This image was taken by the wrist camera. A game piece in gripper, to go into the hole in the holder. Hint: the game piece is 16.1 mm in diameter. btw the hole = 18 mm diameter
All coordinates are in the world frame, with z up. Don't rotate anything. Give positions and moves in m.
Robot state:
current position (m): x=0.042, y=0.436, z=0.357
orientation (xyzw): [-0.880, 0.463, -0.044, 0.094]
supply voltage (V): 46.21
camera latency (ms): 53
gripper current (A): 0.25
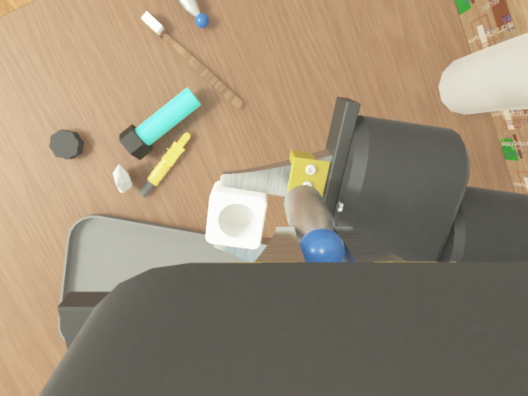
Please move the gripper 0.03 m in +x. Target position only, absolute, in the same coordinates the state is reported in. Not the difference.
x=0.072, y=0.436, z=0.357
